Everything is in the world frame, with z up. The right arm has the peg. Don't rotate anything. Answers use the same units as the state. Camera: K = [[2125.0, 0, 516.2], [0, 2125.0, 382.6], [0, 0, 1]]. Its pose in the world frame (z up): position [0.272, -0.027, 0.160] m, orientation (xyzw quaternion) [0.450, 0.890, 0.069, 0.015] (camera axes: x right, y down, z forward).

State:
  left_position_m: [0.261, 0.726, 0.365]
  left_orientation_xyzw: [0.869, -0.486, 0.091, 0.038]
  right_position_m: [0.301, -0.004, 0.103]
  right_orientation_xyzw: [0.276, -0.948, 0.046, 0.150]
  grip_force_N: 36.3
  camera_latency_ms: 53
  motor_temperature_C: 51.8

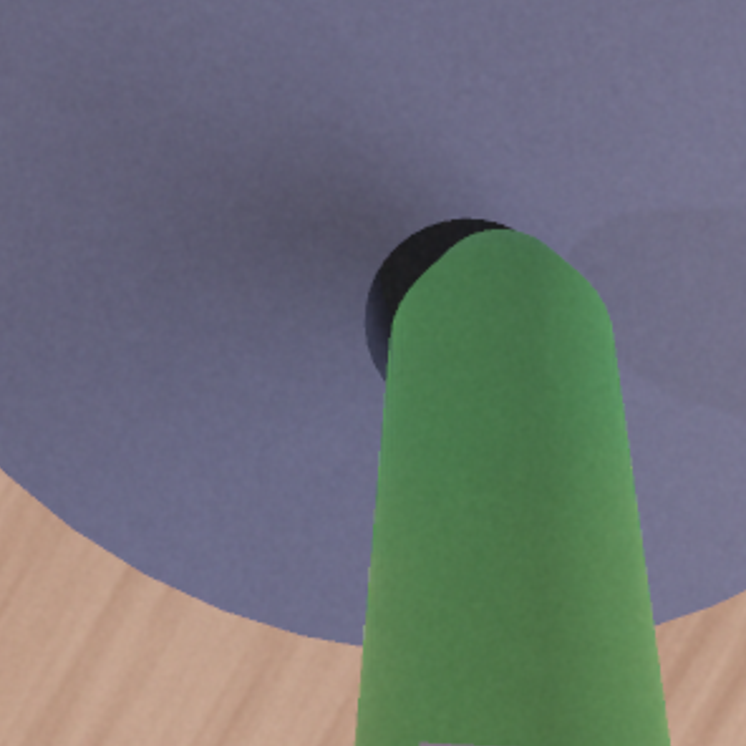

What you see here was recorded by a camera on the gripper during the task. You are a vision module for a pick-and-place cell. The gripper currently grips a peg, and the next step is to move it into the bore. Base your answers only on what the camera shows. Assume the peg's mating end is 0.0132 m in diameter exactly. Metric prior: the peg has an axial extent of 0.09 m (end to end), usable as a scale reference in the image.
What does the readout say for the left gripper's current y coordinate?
0.726 m
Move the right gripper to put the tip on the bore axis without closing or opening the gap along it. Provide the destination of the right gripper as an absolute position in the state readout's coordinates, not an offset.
[0.304, -0.004, 0.103]
